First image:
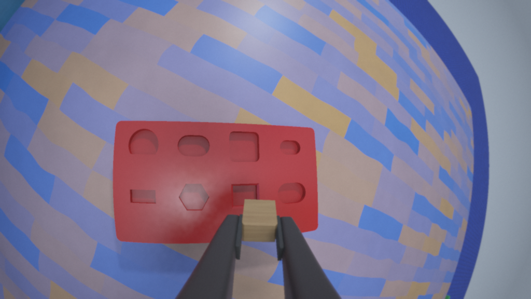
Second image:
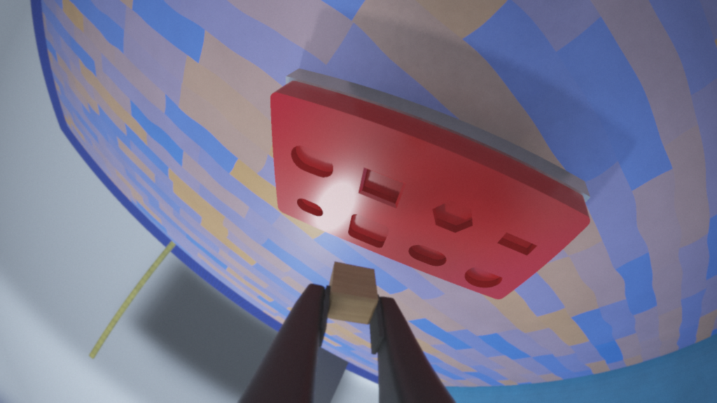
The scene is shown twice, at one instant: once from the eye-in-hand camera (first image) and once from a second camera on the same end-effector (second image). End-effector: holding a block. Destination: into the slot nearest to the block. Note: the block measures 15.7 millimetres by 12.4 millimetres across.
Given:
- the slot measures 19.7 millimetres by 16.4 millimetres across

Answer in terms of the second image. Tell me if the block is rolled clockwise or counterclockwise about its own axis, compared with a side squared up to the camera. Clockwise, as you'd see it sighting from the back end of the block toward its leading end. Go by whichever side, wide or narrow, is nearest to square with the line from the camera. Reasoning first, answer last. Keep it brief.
Across its leading end, its midline runs from (333, 273) to (368, 279)
Square to the camera, that would run from (333, 276) to (368, 276)
So it's rolled about 13° clockwise
Answer: Clockwise
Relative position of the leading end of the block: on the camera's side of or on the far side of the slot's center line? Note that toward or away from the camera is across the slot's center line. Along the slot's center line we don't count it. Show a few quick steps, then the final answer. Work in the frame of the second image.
The second image: leading end at (351, 276), slot at (380, 188)
The first image: leading end at (259, 208), slot at (245, 195)
Let g be the gap along the axis, d the offset away from the second image's camera, and s the offset to the right in the second image
s ≈ 4.9 mm
In the second image it looks 36.0 mm out along the axis: 0.7 g + 0.71 d - 0.02 s = 36.0
In the first image it looks 4.1 mm across the axis (down is positive): -0.96 d + 0.27 s = 4.1
Solving: g = 54.5 mm, d = -2.9 mm
Answer: Camera's side
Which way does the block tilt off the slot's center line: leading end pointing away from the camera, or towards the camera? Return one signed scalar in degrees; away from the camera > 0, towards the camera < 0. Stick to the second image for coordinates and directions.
31
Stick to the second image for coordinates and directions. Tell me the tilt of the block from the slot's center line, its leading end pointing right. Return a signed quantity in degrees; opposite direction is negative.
-13
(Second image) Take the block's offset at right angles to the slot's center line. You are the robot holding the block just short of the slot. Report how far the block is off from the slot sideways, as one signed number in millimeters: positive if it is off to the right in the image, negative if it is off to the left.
+4.9 mm
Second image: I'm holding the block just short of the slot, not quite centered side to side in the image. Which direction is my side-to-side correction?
Leftward.
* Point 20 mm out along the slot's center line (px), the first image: (252, 198)
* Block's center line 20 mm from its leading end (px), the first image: (259, 233)
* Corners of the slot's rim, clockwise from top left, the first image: (233, 185), (257, 185), (257, 205), (233, 206)
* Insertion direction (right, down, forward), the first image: [-0.32, 0.14, 0.94]
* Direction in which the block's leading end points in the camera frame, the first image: [-0.02, -0.35, 0.94]
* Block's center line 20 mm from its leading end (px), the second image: (350, 310)
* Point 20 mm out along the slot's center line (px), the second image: (367, 215)
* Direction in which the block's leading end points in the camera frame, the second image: [-0.02, -0.35, 0.94]
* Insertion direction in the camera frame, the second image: [0.37, -0.66, 0.65]
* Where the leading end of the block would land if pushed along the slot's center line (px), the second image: (391, 189)
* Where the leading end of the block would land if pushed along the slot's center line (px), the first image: (239, 199)
